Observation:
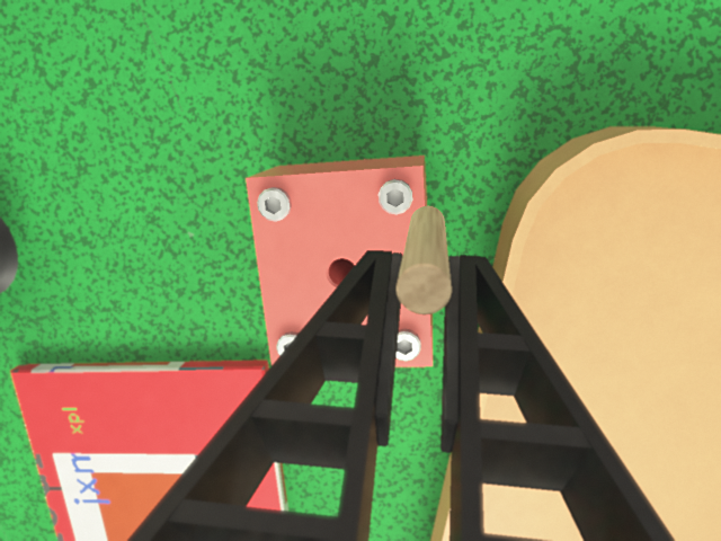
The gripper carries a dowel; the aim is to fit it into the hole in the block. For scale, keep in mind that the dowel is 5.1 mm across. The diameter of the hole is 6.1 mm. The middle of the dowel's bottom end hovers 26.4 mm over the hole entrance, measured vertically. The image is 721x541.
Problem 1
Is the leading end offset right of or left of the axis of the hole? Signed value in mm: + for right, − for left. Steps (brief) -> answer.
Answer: Leading end at (427, 222), hole at (342, 272)
Gap along the axis ≈ 26.4 mm
Pushed straight in, it lands at (428, 195)
Its miss has a component of 85.5 px right
Scale that way ≈ 4.97 px/mm
Offset = 85.5 / 4.97 = 17.2 mm
Answer: +17.2
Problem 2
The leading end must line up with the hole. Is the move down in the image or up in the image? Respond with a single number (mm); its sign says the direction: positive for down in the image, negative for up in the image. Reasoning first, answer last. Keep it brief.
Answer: Leading end at (427, 222), hole at (342, 272)
Gap along the axis ≈ 26.4 mm
Pushed straight in, it lands at (428, 195)
Its miss has a component of 79.9 px up in the image
Scale that way ≈ 4.87 px/mm
Offset = 79.9 / 4.87 = 16.4 mm
Answer: +16.4
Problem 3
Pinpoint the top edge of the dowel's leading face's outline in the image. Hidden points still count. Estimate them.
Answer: (428, 205)
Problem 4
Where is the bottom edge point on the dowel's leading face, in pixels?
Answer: (426, 239)
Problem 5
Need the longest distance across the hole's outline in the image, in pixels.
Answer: 29
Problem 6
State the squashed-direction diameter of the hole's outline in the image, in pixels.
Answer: 27
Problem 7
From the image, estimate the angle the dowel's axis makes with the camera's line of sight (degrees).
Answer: 12
